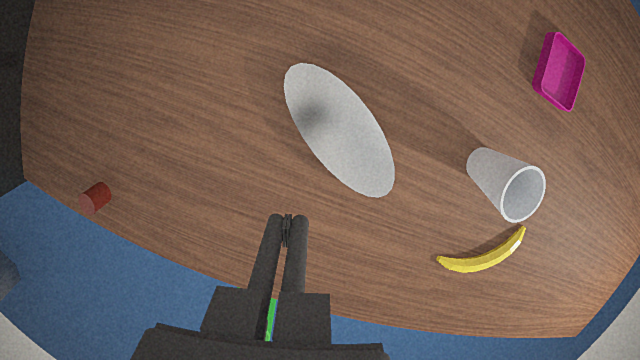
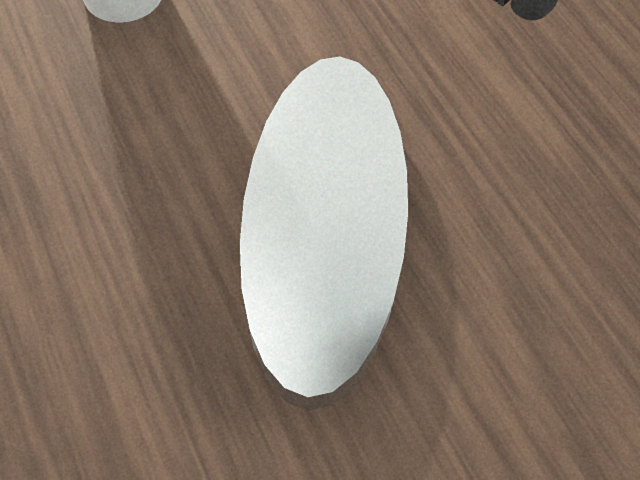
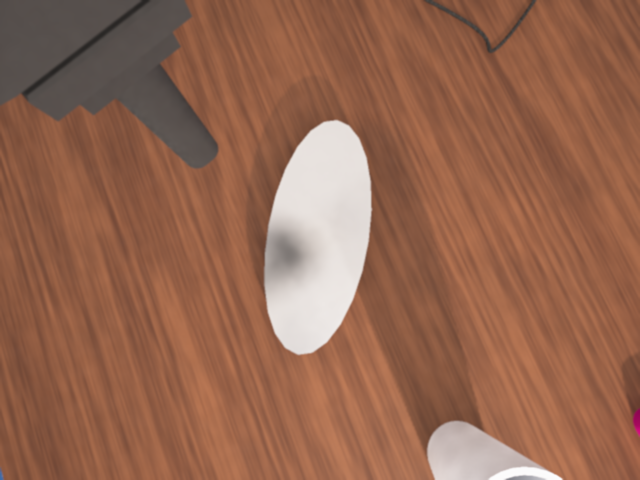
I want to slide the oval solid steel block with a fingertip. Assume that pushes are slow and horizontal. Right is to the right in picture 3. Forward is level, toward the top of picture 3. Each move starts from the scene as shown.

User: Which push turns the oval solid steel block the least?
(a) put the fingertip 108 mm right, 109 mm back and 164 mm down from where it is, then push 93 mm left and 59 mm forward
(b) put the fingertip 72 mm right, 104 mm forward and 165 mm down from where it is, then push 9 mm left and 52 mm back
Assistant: (b)

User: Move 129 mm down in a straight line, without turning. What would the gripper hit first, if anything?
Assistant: Nothing

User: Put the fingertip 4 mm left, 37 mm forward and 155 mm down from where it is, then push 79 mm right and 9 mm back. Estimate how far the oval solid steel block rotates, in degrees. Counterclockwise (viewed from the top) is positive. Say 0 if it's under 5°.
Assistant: -34

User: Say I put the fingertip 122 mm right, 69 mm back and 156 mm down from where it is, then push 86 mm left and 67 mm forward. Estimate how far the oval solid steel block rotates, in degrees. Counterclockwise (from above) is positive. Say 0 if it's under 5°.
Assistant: 0

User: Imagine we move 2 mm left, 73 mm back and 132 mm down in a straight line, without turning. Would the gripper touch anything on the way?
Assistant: No

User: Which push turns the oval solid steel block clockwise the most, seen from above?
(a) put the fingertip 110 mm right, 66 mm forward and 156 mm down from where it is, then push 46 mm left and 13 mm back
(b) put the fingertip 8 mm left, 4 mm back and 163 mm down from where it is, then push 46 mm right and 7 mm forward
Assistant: (b)

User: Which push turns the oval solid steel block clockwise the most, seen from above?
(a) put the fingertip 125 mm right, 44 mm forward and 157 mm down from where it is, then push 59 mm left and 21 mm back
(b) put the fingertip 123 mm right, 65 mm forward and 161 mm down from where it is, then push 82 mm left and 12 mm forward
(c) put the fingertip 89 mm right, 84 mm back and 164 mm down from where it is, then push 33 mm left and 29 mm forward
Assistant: (c)

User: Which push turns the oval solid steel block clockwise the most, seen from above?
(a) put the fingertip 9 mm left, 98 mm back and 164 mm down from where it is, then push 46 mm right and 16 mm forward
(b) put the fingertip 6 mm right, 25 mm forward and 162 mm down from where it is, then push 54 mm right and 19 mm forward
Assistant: (b)
